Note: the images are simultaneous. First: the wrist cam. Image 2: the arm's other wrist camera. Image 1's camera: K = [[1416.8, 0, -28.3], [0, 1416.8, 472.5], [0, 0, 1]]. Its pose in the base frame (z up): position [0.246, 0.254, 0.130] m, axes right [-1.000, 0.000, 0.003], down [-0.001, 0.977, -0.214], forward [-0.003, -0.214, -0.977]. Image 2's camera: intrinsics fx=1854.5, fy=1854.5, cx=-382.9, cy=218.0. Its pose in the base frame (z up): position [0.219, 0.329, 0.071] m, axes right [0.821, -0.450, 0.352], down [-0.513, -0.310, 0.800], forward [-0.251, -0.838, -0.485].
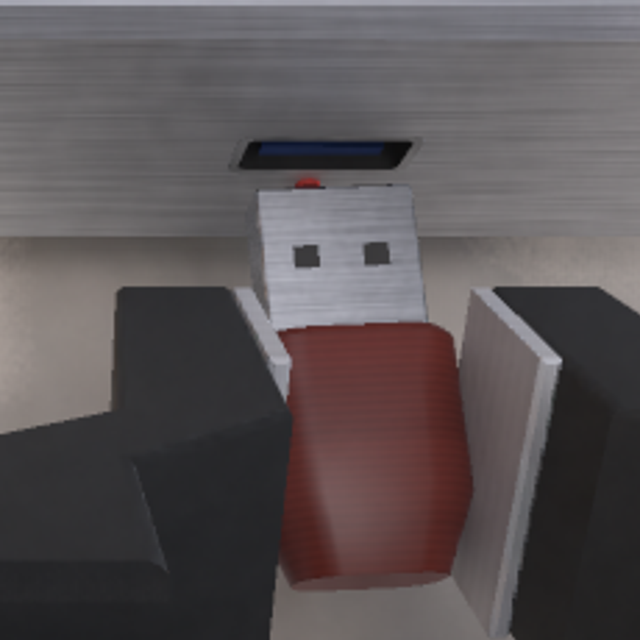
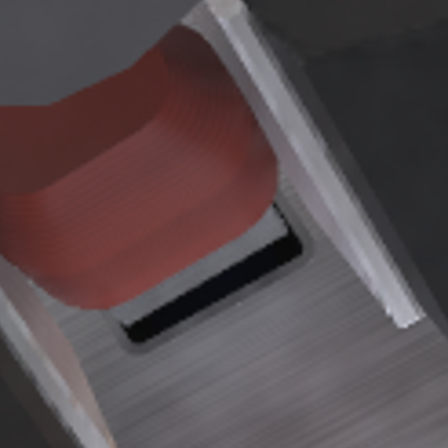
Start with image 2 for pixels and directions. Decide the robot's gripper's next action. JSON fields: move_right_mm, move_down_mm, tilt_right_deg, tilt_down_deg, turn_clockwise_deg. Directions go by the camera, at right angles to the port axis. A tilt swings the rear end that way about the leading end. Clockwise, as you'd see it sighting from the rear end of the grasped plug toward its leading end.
{"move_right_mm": 0.0, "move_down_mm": 0.0, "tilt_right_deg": 2, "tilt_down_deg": -2, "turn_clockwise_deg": 0}
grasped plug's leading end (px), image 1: (326, 197)
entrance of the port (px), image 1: (324, 155)
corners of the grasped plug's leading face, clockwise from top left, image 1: (254, 188), (412, 181), (395, 206), (243, 212)
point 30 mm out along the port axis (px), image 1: (345, 533)
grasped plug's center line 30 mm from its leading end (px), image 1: (368, 580)
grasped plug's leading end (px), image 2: (189, 252)
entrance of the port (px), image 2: (200, 268)
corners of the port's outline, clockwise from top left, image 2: (97, 284), (266, 188), (307, 251), (134, 348)
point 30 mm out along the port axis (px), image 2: (95, 107)
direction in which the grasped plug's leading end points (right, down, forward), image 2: [0.48, 0.27, 0.84]
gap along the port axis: 3.5 mm
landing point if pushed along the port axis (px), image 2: (199, 268)
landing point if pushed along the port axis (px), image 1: (324, 155)
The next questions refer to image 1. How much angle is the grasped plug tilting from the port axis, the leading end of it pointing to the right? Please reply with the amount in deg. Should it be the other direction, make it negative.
-2.8
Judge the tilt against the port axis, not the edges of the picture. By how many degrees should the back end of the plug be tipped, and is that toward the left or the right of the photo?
2.8°, toward the left.
